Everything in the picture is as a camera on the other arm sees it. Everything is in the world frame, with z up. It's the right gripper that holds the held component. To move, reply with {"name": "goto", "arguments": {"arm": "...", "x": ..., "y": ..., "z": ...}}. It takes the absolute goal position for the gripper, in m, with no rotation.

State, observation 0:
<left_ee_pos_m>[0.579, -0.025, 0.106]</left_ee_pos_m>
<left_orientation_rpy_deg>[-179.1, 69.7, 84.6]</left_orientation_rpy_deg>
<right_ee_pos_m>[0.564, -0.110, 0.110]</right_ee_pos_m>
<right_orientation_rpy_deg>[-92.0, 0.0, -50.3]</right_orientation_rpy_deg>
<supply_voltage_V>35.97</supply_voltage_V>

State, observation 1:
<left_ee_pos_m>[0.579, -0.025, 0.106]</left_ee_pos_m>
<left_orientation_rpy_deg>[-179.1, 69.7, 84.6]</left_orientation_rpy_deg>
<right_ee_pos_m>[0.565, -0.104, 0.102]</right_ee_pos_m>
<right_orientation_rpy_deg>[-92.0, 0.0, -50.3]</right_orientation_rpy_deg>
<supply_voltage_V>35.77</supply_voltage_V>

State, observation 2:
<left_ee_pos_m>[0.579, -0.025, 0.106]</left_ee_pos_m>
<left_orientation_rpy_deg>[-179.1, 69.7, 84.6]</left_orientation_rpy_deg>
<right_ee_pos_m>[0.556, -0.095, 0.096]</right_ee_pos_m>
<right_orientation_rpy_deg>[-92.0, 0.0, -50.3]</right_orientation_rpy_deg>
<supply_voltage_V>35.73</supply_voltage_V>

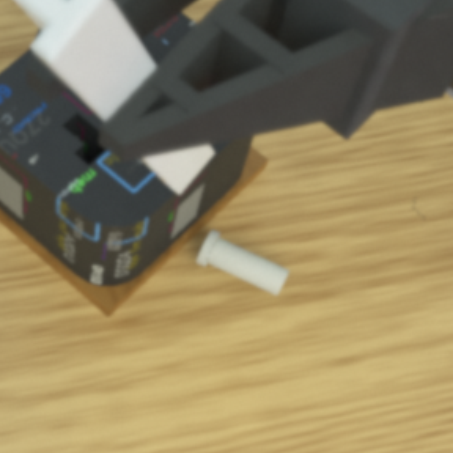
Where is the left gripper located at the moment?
[0.579, -0.025, 0.106]

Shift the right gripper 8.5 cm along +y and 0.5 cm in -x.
{"name": "goto", "arguments": {"arm": "right", "x": 0.551, "y": -0.010, "z": 0.096}}

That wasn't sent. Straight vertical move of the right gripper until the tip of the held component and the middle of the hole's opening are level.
{"name": "goto", "arguments": {"arm": "right", "x": 0.556, "y": -0.095, "z": 0.071}}
